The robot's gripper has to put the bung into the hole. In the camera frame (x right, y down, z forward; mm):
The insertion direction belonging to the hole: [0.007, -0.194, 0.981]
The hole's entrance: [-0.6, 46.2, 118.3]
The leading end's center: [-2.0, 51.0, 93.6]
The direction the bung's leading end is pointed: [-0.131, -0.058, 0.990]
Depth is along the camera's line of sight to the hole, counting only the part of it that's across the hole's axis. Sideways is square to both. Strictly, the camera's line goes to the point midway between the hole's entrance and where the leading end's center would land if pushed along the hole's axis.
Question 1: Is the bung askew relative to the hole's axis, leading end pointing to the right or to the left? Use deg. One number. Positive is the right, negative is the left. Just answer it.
-8
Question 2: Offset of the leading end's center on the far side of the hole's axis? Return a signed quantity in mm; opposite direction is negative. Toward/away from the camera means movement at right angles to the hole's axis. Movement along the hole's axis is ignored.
0
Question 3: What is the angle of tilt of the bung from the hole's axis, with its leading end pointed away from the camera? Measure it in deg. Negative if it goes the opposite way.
8
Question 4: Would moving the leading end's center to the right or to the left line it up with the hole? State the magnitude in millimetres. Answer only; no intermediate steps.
1 mm right
